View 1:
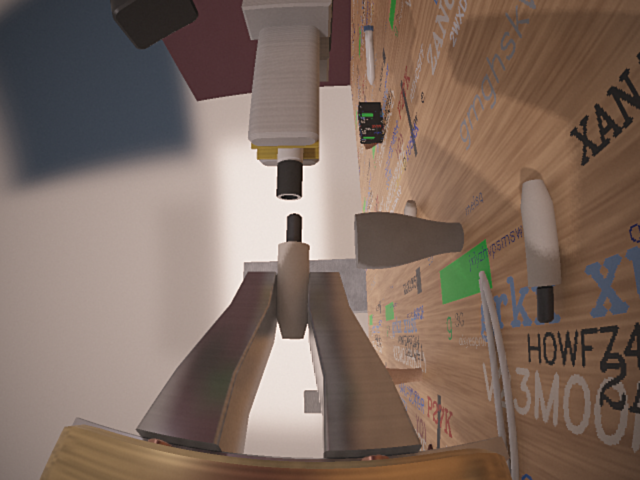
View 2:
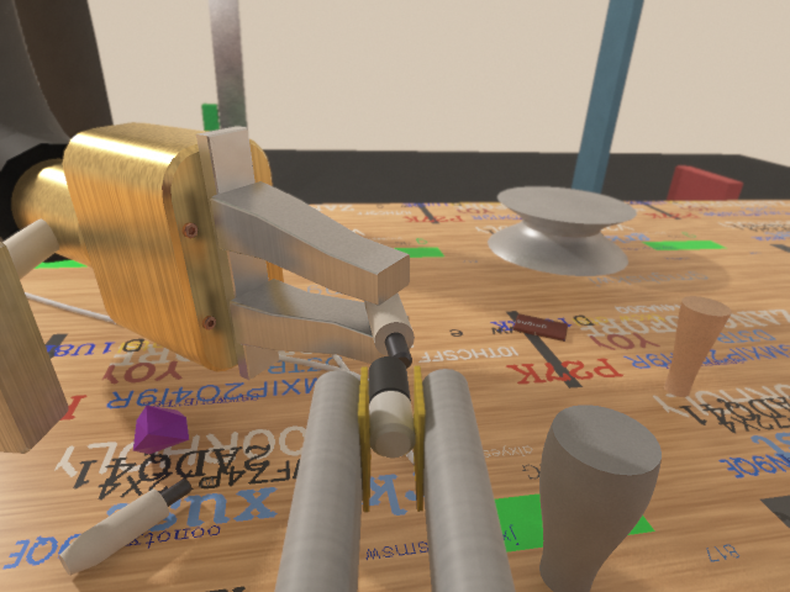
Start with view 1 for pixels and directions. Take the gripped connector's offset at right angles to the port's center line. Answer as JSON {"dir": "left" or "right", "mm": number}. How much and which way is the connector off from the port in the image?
{"dir": "right", "mm": 2}
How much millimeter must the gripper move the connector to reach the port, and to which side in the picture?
2 mm to the left
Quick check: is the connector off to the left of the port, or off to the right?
It's off to the right.
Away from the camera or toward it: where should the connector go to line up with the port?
Toward it
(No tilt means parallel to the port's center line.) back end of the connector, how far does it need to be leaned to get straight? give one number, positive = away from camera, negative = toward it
+6°
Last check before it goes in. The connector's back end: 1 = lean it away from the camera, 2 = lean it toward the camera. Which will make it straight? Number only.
1
